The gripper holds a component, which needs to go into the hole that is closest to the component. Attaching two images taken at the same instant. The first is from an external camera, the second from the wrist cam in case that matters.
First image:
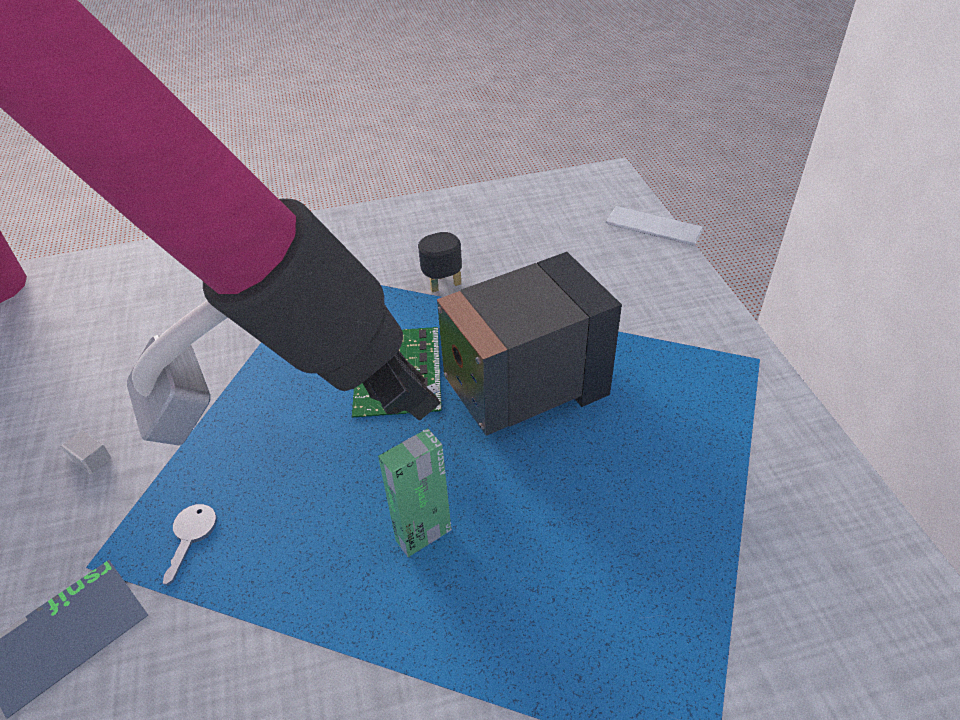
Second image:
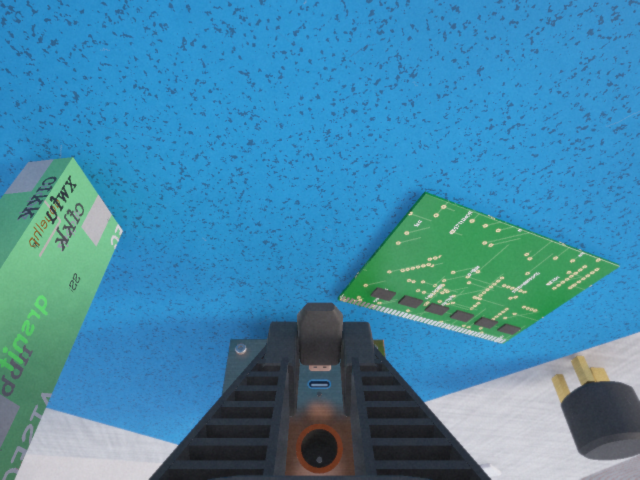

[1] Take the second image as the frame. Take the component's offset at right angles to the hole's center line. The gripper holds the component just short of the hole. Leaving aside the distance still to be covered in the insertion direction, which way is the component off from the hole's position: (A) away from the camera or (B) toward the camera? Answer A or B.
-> B
